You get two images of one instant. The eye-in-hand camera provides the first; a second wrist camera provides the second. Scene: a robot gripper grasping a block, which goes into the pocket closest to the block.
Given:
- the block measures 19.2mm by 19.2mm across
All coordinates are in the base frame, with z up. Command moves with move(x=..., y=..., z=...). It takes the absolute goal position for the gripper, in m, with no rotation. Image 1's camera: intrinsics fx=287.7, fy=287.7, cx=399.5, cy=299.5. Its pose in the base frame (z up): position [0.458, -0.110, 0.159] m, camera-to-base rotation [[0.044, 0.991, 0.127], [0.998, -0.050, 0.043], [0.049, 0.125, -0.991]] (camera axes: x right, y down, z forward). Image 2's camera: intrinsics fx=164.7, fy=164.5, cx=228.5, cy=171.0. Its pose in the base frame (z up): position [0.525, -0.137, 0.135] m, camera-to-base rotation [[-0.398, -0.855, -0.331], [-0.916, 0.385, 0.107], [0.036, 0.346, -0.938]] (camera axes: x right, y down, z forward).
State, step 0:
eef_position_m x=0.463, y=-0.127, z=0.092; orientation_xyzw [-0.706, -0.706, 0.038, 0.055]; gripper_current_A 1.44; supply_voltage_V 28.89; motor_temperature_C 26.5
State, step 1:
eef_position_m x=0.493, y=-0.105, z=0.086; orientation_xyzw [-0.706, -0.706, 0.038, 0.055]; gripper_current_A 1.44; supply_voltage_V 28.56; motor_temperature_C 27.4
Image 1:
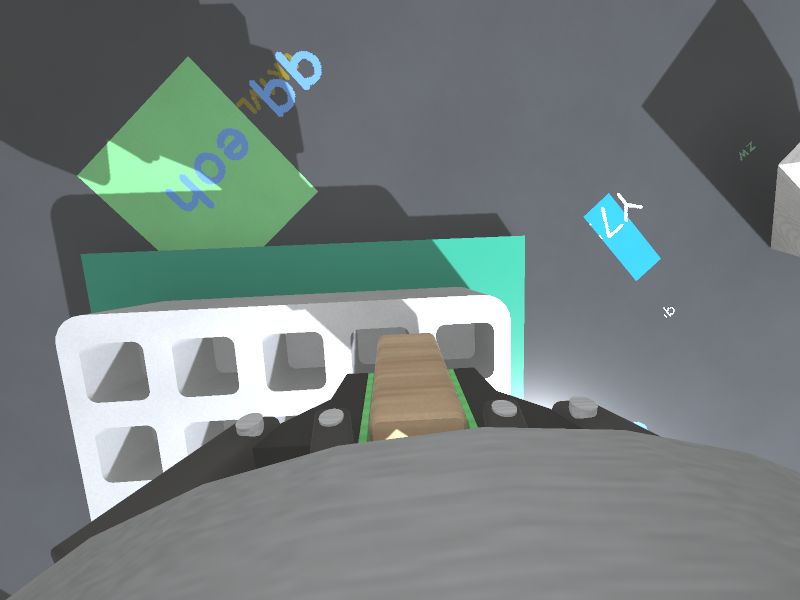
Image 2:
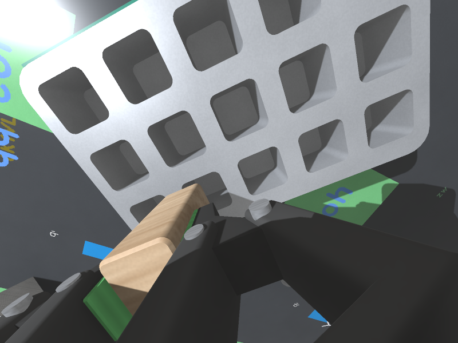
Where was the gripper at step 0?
x=0.463, y=-0.127, z=0.092

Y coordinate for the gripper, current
-0.105

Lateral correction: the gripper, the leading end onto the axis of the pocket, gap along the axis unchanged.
move(x=0.493, y=-0.114, z=0.086)
